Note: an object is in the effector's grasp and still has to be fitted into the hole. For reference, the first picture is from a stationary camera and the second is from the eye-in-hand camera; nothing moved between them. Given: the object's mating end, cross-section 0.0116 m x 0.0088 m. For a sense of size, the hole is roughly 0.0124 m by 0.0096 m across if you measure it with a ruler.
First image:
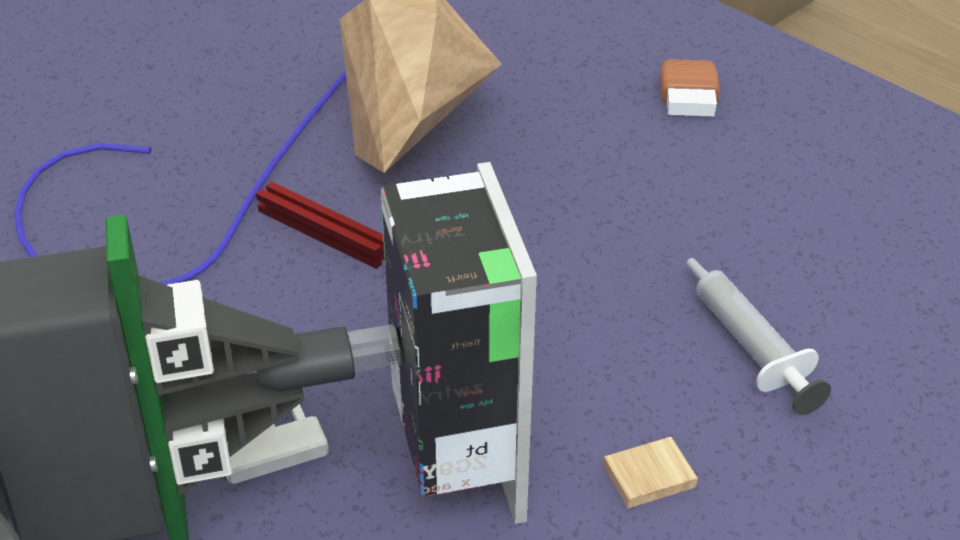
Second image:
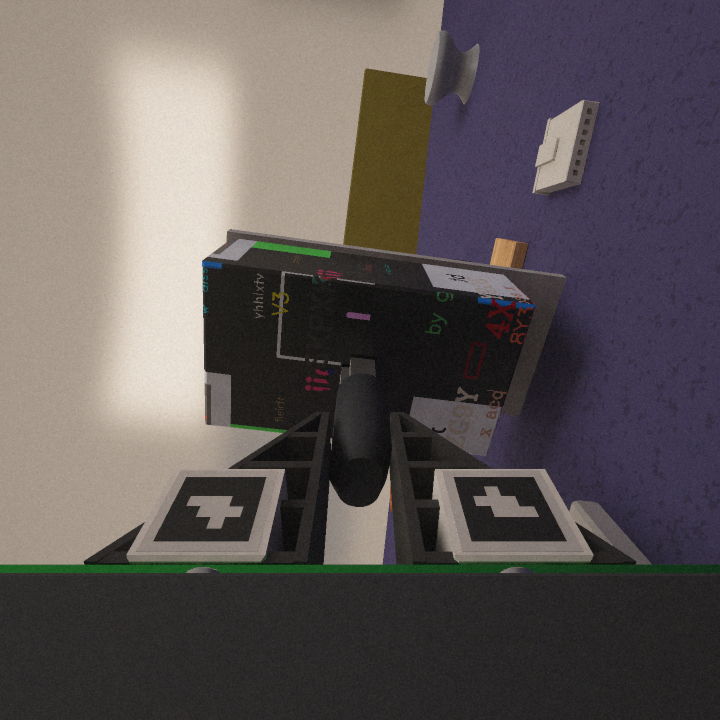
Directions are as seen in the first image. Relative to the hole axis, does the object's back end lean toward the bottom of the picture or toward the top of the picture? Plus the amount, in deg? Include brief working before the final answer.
Tip at [397, 344]
30 mm back along its center line: [302, 360]
If it were straight, that would be at [302, 360]
The difference has a component of 0.2 px toward the bottom of the picture
At about 3.23 px/mm, that's 0.2 / 3.23 = 0.1 mm
Its back end leans asin(0.1 / 30) = 0° that way
Answer: 0 deg

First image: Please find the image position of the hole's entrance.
[400, 344]

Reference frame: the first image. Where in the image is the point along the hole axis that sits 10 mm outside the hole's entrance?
[369, 349]

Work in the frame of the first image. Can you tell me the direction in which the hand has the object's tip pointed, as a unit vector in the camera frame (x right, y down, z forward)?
[0.97, -0.16, 0.18]

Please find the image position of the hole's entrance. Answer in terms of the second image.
[361, 374]

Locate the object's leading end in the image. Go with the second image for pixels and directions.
[360, 376]

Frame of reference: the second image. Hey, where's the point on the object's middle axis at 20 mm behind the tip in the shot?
[360, 414]

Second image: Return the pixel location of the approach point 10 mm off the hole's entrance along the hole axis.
[361, 392]

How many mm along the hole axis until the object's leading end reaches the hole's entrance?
1.1 mm

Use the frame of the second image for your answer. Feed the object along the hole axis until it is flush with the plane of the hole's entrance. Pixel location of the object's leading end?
[360, 374]

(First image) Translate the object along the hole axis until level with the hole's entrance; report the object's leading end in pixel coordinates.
[400, 343]
